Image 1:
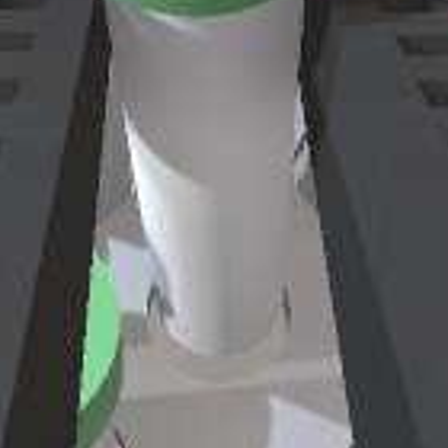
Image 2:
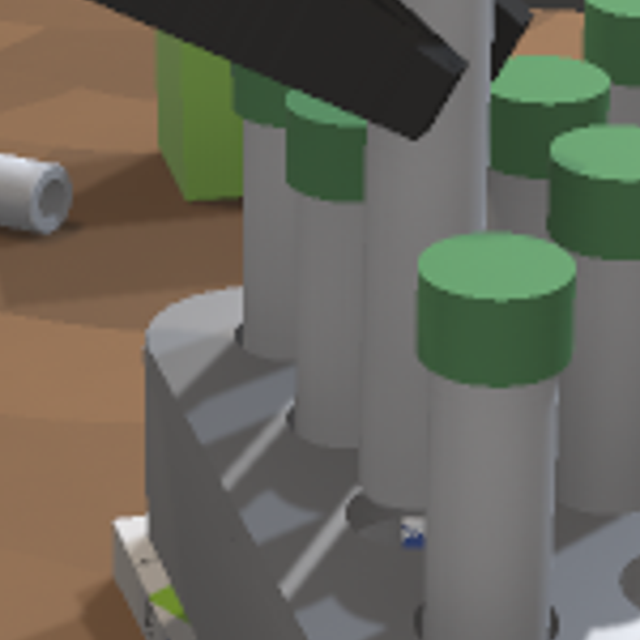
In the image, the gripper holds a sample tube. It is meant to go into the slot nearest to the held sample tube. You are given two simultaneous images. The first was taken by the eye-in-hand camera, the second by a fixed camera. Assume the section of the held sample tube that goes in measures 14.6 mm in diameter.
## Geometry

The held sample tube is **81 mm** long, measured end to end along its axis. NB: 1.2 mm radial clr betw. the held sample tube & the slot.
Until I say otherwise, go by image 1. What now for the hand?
Swing the sample tube's rear end 3° right, pivoting on its leading end. Then push it straight in.
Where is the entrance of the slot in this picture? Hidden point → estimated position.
x=218, y=309
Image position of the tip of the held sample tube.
x=219, y=295
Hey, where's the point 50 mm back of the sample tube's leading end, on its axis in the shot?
x=208, y=70
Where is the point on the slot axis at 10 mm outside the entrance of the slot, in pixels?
x=222, y=275
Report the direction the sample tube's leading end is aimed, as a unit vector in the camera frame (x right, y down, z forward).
[0.04, 0.61, 0.79]
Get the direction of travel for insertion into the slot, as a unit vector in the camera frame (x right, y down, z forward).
[-0.02, 0.63, 0.78]
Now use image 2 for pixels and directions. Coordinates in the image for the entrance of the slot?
x=413, y=512
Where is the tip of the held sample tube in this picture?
x=417, y=490
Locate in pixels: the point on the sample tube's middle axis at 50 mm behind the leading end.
x=428, y=105
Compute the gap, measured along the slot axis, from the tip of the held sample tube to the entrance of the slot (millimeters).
3.2 mm
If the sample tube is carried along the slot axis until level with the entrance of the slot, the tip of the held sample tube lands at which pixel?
x=416, y=513
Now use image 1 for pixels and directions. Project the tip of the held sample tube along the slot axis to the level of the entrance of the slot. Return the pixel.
x=218, y=306
